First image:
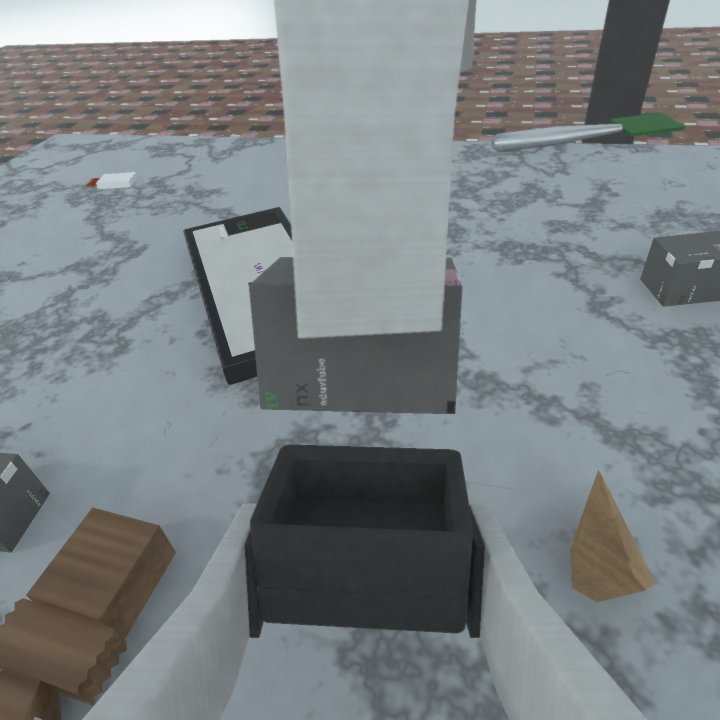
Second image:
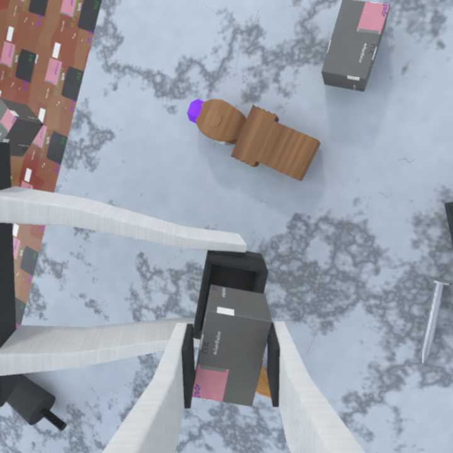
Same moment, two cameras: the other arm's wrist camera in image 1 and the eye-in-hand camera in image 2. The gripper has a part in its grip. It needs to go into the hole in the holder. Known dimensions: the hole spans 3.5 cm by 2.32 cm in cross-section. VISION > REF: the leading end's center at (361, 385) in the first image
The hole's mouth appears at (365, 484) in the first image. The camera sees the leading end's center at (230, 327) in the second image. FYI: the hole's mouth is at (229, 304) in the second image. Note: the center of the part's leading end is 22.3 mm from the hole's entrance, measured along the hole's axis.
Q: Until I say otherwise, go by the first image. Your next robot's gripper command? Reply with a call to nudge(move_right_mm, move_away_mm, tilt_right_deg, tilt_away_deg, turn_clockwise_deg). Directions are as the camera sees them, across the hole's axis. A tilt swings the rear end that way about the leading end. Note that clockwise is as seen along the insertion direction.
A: nudge(0.4, -0.2, 0, 0, 0)

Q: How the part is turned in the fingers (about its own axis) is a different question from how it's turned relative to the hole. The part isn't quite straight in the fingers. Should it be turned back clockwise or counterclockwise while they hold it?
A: It should be turned back counterclockwise, 12 degrees.
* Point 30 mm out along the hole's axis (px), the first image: (363, 348)
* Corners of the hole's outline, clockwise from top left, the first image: (292, 451), (446, 456), (454, 524), (268, 517)
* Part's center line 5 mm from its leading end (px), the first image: (361, 361)
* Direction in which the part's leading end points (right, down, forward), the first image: [0.01, 0.93, 0.38]
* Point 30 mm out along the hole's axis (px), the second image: (229, 338)
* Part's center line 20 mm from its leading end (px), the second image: (230, 355)
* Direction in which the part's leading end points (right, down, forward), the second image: [0.00, -0.21, 0.98]
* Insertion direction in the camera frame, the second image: [-0.01, -0.21, 0.98]
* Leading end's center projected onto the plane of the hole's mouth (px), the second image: (229, 303)
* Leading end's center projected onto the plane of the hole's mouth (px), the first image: (363, 483)
